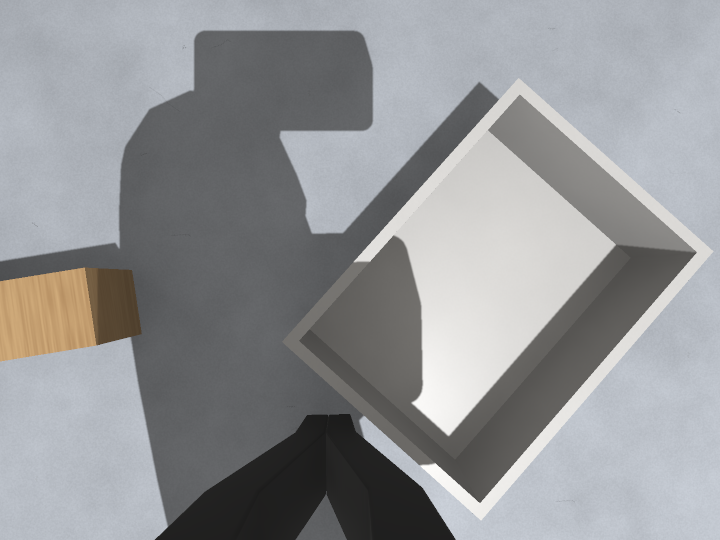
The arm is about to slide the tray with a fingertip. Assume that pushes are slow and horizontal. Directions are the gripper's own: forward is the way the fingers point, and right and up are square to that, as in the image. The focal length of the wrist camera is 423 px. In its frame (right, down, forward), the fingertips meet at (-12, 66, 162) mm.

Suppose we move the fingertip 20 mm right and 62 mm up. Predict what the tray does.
It slides, and turns clockwise by about 30° (seen from above).

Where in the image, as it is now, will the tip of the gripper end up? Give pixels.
(377, 280)

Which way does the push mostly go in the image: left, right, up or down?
up

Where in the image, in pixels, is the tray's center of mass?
(478, 293)

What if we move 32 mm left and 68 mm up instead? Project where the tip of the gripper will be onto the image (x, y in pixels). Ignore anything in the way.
(243, 266)

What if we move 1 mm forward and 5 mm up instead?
(328, 428)

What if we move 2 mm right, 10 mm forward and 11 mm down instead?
(335, 461)
